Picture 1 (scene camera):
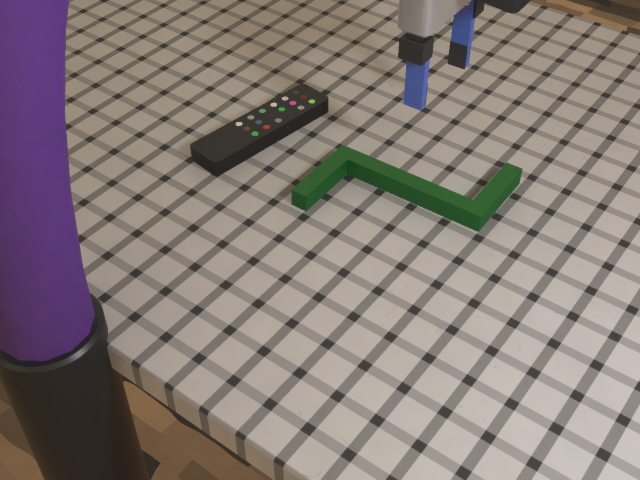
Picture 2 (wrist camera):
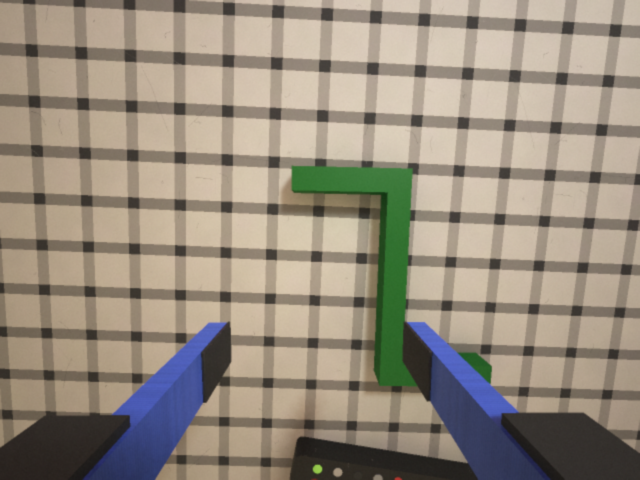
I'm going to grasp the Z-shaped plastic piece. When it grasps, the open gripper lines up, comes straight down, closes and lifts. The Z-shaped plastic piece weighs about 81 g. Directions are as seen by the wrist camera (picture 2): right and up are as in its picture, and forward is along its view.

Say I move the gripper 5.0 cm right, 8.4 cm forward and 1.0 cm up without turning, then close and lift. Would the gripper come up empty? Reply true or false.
false

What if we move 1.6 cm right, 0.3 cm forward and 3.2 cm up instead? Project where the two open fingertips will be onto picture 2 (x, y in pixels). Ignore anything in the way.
[271, 265] and [436, 265]

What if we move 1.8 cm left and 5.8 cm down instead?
[189, 476] and [361, 475]

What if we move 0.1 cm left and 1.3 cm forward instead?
[239, 330] and [391, 329]

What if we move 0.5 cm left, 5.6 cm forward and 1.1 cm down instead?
[254, 323] and [365, 322]

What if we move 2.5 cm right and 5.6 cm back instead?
[252, 462] and [625, 459]

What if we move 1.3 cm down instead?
[231, 371] and [402, 370]

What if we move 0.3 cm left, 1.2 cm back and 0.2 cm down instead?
[213, 359] and [406, 359]
